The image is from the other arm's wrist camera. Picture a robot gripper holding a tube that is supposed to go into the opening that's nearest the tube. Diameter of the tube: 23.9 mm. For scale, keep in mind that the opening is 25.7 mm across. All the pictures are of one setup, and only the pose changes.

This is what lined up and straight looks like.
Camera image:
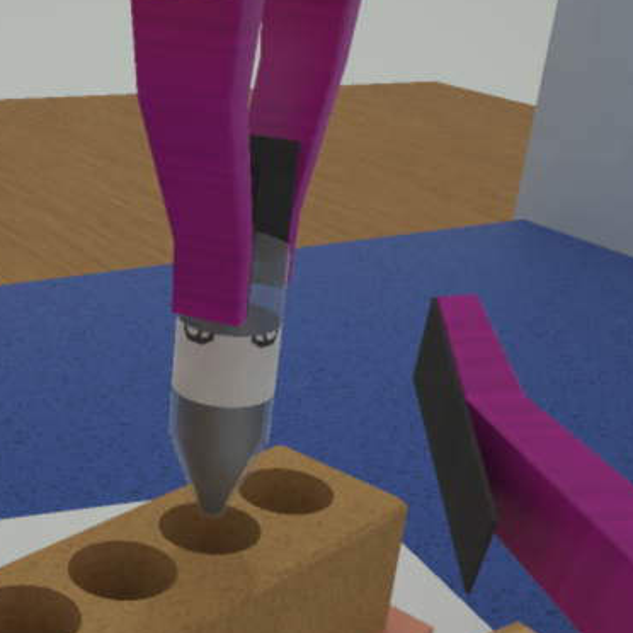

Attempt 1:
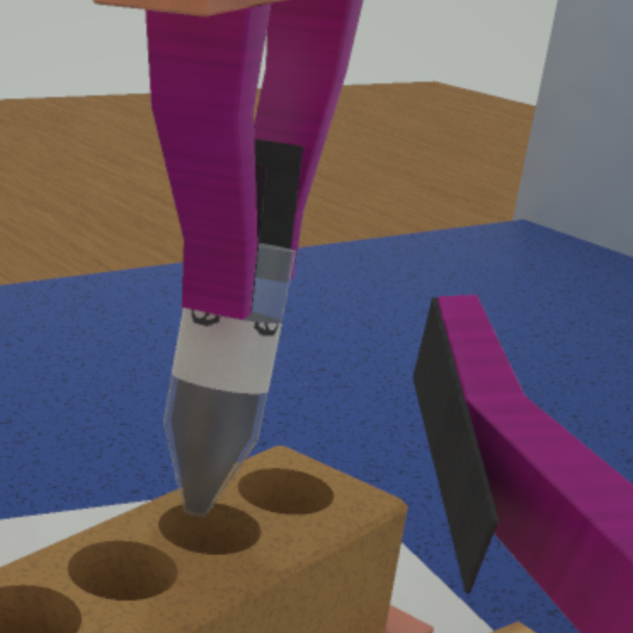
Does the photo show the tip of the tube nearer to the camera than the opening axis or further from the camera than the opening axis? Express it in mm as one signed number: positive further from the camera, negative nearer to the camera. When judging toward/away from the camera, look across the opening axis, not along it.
3.9
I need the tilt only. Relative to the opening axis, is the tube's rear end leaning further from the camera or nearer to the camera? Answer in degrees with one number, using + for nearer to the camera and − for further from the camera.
-14
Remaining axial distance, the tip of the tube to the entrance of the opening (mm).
1.6 mm

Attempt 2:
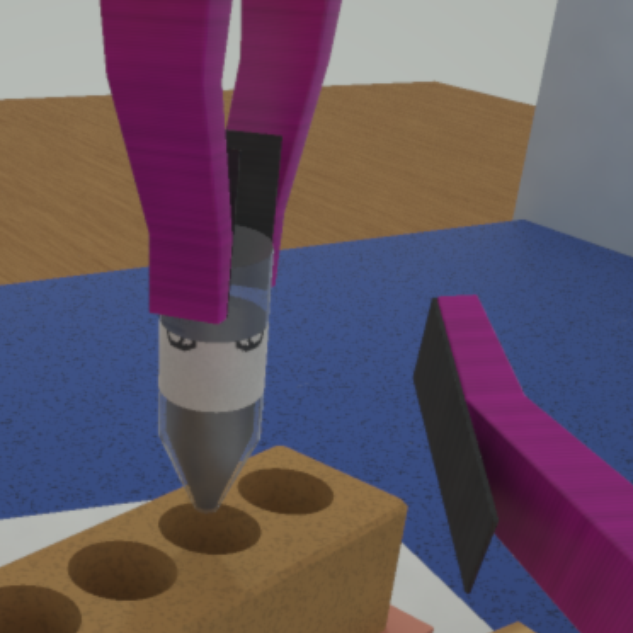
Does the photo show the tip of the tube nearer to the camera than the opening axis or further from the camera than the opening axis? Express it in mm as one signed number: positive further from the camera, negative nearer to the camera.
-3.2
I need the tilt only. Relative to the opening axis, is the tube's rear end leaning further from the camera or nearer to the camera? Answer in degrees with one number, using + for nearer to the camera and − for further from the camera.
7
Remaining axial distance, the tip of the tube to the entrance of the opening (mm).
7.7 mm

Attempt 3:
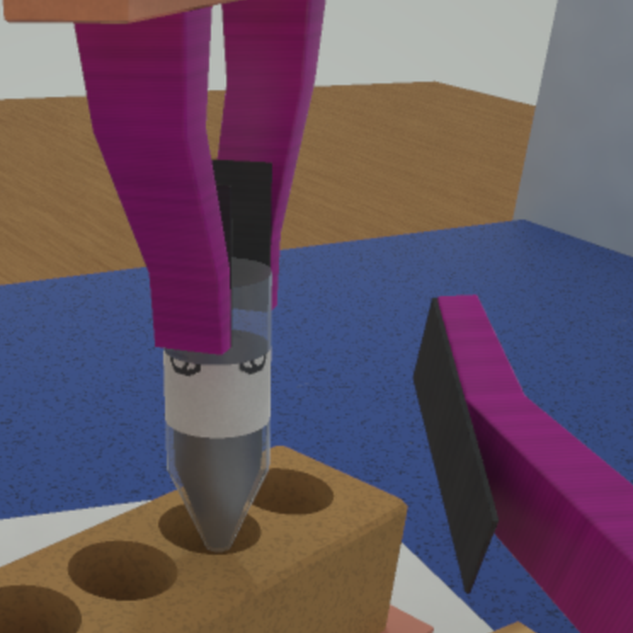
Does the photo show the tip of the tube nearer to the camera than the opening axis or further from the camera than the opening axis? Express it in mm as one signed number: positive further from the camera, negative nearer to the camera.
-9.1
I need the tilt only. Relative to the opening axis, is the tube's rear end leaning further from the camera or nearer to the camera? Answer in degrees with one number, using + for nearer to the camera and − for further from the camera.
-1
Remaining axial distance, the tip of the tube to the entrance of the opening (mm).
0.4 mm

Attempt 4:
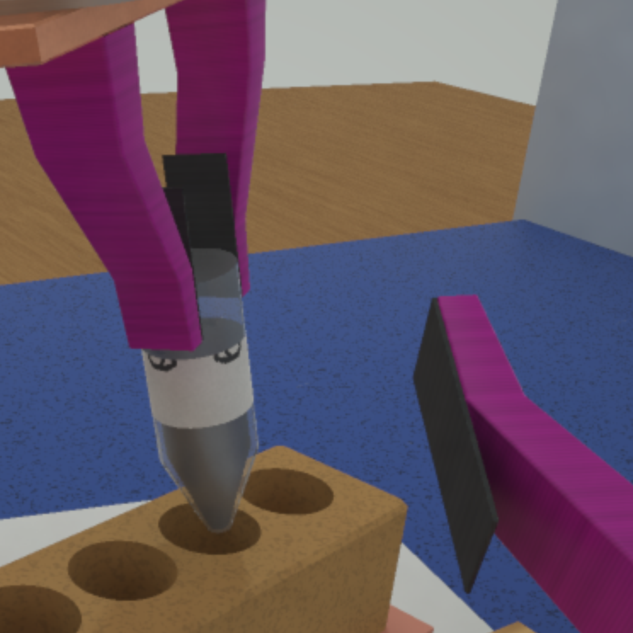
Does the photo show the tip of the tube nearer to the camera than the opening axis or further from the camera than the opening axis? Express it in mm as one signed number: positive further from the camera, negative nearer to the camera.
-0.4
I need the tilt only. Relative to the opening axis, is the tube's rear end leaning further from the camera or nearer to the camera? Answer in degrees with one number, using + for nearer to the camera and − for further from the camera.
2
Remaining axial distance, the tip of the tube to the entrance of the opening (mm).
0.8 mm

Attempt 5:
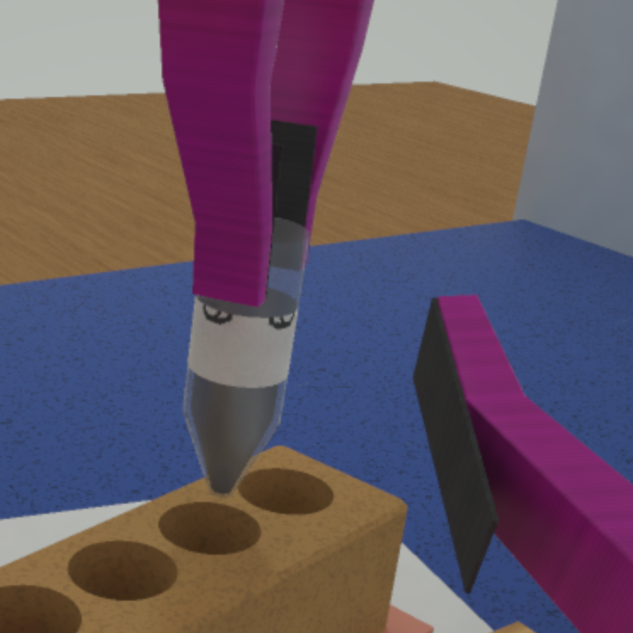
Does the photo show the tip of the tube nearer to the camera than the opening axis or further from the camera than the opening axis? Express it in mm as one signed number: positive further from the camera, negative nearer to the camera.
6.8
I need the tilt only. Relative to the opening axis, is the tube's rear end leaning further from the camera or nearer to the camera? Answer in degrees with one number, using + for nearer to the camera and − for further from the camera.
0
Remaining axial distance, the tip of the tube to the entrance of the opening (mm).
6.6 mm

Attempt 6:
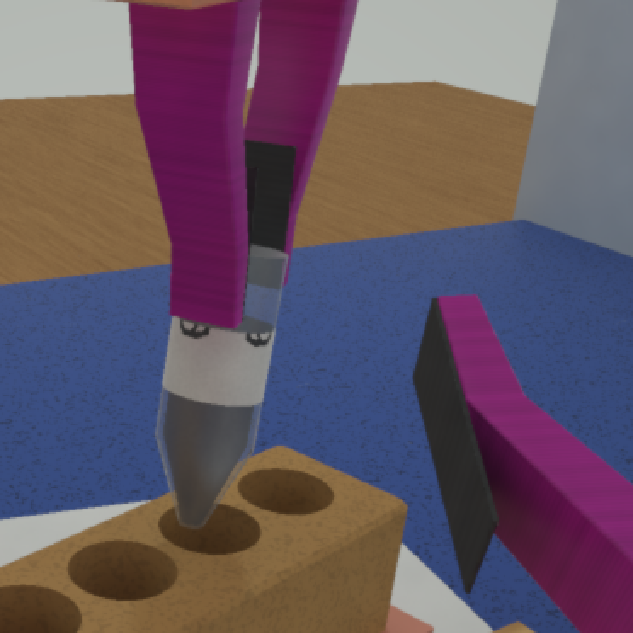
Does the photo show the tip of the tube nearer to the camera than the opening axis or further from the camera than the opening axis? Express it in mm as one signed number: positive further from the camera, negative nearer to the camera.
-4.2
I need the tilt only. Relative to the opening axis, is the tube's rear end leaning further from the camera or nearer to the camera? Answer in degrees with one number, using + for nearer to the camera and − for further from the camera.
-10
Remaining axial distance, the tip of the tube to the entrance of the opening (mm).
2.8 mm
